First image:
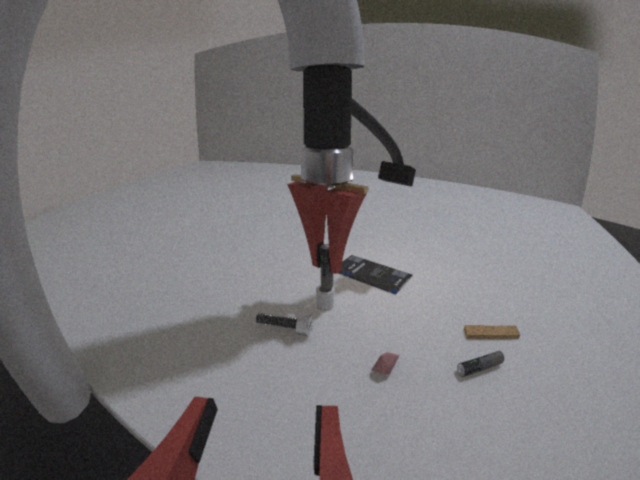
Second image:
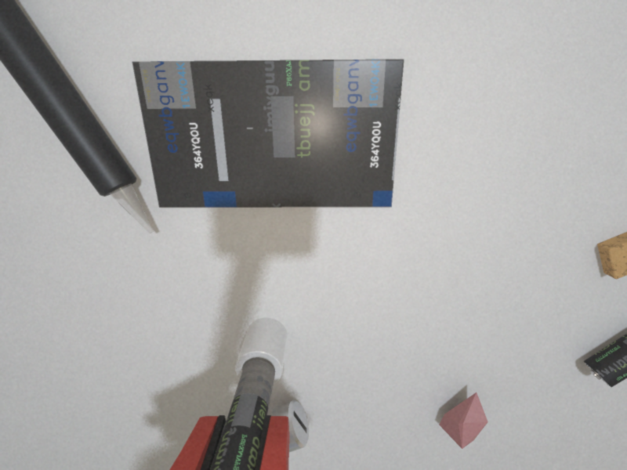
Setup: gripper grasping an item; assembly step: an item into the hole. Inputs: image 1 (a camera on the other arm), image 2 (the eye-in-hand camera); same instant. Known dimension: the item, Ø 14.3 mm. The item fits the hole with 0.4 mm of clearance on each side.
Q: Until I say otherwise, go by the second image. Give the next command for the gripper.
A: Shift the item 2.3 mm away from the camera. Then guide it straight in.
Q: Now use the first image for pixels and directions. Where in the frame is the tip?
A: x=326, y=286
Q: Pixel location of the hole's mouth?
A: x=325, y=288
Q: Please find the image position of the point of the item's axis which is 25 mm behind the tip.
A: x=326, y=267
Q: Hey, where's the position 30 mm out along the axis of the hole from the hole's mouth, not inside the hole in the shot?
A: x=325, y=266
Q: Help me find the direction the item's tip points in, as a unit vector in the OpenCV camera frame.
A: [0.01, 0.92, 0.39]
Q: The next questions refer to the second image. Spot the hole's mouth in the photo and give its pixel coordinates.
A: x=258, y=370
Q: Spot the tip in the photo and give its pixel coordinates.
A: x=259, y=372
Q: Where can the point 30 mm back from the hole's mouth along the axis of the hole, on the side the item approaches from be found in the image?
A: x=242, y=436
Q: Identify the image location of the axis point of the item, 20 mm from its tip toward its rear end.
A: x=248, y=414
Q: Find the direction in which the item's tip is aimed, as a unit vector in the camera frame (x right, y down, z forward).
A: [0.03, -0.33, 0.94]
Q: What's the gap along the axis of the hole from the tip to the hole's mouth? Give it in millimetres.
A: 3.1 mm
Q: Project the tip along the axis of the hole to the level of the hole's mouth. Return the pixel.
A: x=260, y=366
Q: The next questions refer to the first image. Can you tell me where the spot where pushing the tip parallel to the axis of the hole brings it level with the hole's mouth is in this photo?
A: x=326, y=288
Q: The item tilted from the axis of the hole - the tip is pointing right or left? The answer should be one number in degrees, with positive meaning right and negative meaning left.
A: 1
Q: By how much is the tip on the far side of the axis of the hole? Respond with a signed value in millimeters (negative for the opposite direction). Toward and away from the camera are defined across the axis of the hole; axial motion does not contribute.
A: 1.2
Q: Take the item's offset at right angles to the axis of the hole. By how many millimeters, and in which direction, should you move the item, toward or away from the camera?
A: 1.2 mm toward the camera
